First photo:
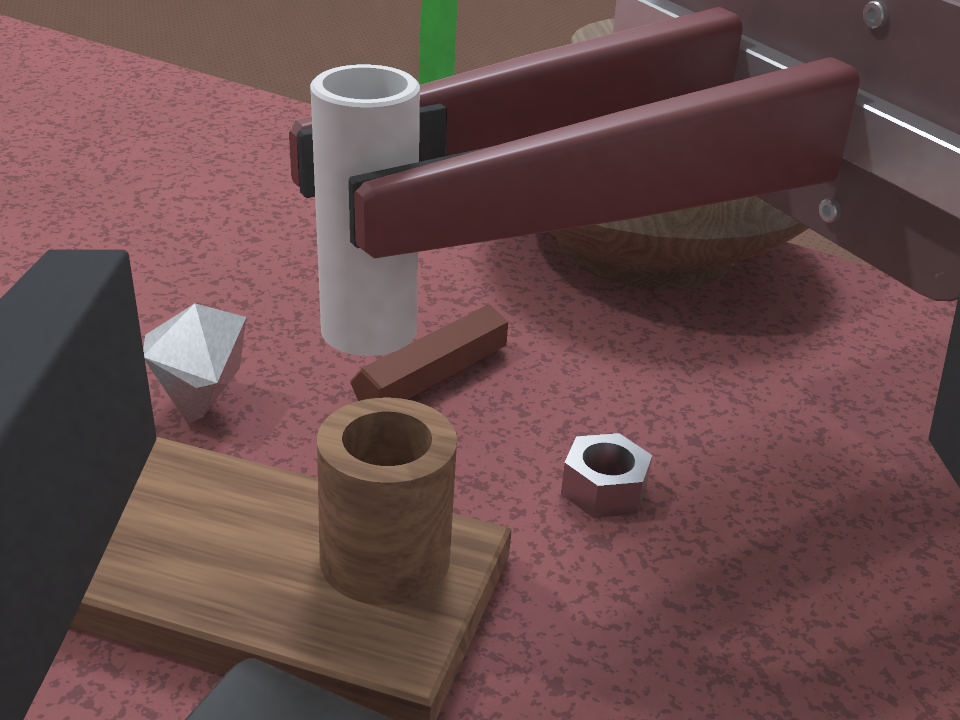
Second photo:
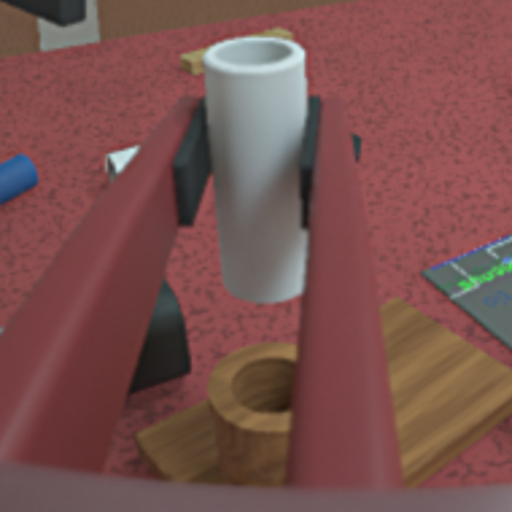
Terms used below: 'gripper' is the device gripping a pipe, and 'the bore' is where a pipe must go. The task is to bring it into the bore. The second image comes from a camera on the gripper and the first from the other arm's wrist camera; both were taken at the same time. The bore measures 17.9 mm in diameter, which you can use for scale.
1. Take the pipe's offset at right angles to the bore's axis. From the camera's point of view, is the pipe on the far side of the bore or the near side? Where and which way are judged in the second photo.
The far side

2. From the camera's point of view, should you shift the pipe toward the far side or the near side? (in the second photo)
The near side

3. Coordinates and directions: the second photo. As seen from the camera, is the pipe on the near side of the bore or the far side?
far
